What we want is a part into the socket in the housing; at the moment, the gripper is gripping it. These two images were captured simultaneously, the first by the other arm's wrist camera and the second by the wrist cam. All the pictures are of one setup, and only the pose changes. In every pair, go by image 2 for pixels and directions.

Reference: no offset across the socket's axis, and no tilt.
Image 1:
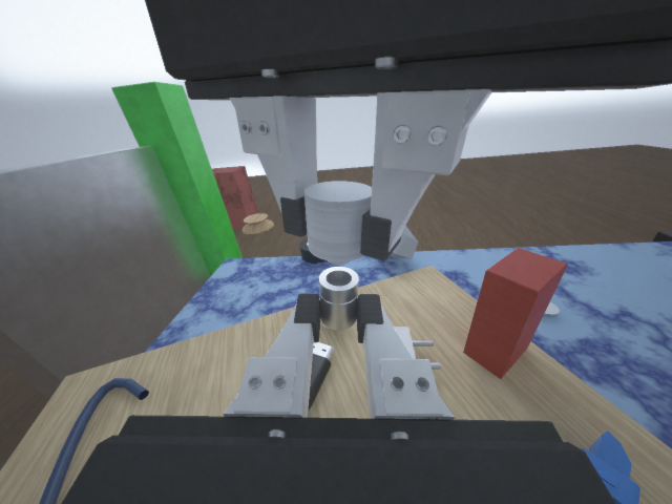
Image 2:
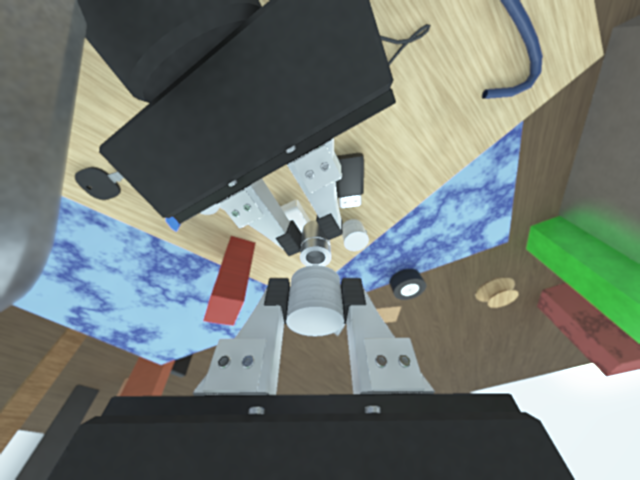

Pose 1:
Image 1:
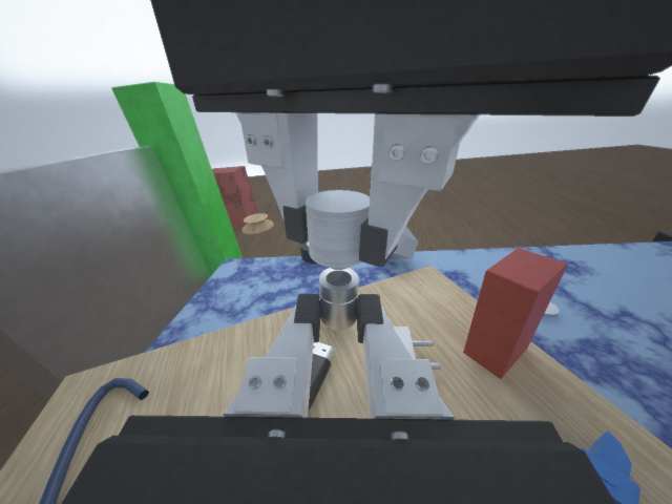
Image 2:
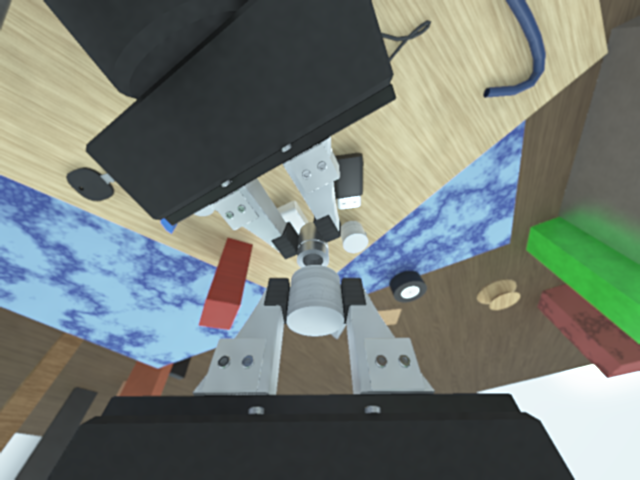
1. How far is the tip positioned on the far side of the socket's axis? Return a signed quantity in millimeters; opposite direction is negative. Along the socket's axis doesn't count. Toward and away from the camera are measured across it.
+2

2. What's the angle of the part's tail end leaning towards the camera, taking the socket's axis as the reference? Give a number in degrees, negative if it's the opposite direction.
0
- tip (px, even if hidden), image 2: (315, 272)
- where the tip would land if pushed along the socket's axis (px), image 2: (315, 263)

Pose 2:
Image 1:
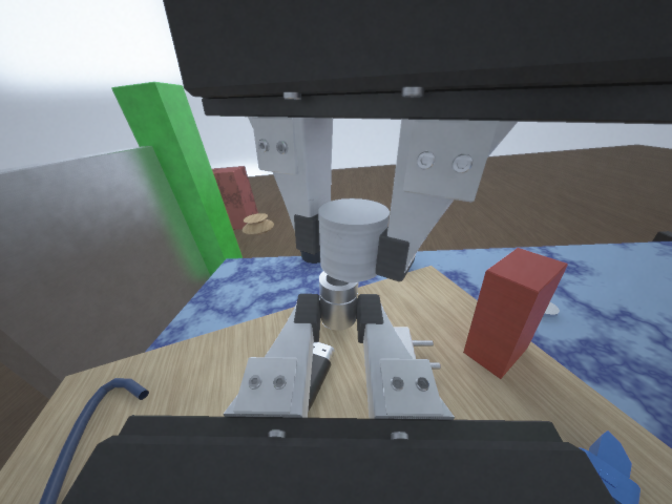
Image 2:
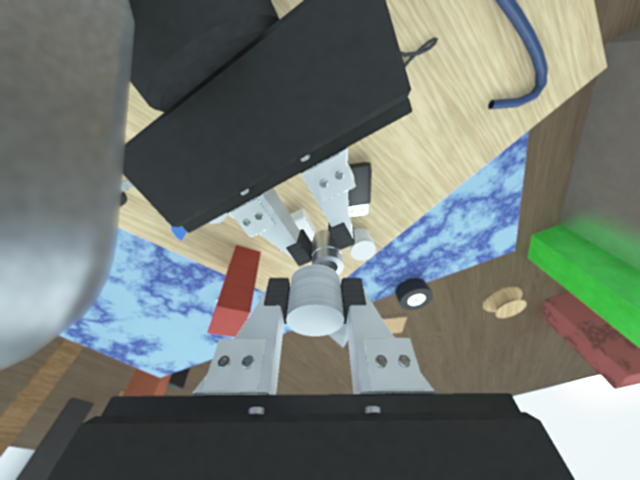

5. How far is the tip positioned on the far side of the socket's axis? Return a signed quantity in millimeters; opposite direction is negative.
-1

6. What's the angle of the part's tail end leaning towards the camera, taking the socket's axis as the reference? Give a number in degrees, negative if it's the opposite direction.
0
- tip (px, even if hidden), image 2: (315, 272)
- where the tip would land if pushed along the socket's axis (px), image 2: (315, 266)

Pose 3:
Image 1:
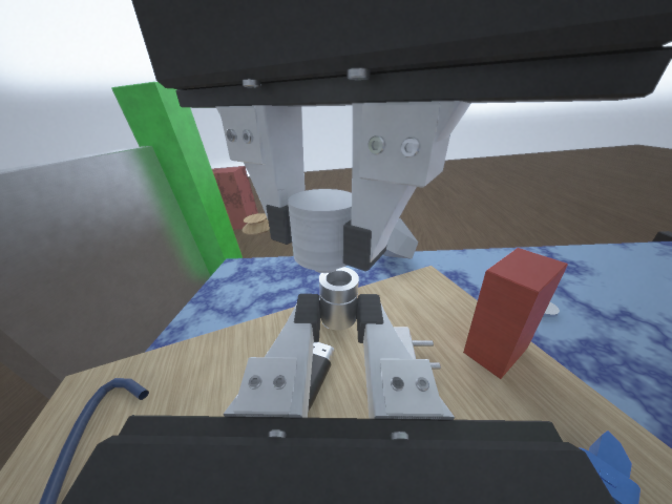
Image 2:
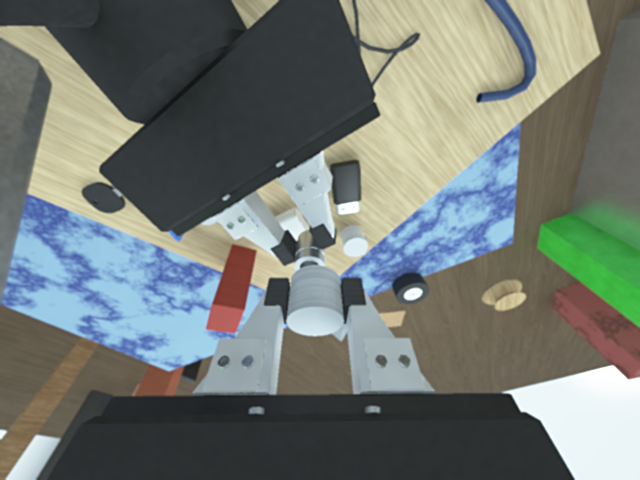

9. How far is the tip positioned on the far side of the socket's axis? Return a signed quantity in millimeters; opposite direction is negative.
-5

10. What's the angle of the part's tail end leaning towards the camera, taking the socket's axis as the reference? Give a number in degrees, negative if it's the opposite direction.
-1
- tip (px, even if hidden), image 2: (315, 272)
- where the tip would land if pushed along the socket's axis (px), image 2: (315, 261)

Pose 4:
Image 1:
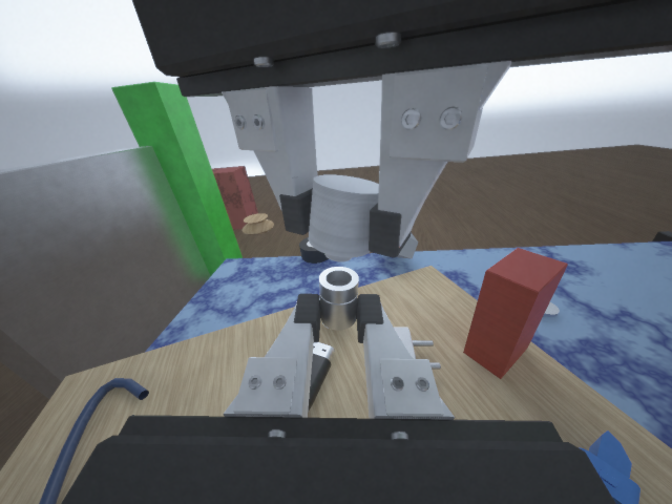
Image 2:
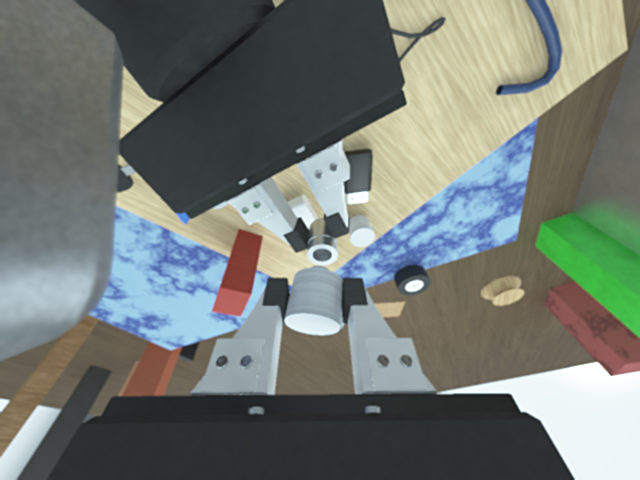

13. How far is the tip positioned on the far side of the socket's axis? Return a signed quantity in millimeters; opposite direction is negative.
-3

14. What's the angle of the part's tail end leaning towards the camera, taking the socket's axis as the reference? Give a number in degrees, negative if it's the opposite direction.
-6
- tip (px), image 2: (319, 271)
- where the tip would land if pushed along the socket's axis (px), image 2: (320, 251)
